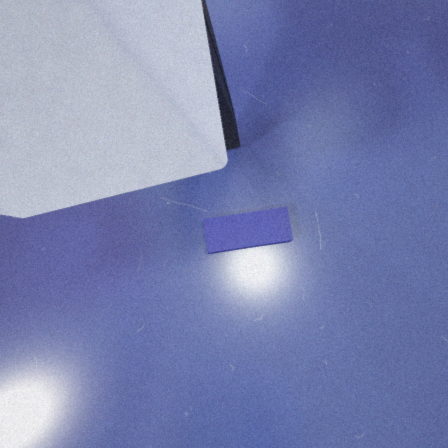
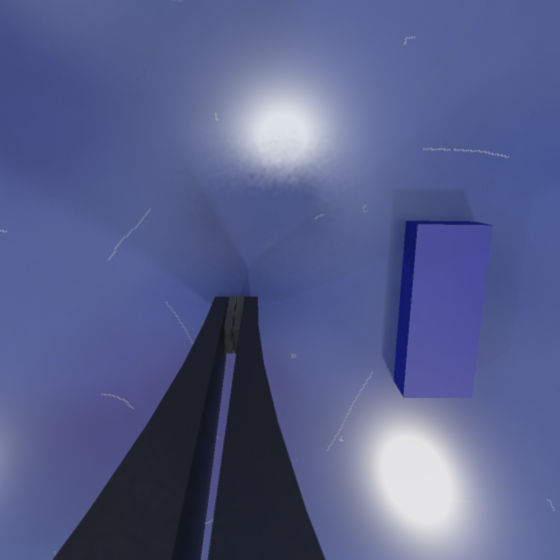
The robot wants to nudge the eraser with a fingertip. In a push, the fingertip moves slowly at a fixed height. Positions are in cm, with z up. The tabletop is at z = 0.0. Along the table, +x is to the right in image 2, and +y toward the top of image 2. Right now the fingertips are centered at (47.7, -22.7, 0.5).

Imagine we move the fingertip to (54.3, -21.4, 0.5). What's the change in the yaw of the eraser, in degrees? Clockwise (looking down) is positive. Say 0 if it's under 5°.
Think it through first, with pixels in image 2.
The push goes from (237, 307) to (468, 261).
In image 2, it goes mostly right.
The center of mass is at (439, 309).
The push's line passes above the center of mass.
Pushing right, above the center of mass, turns it clockwise.
Answer: 42
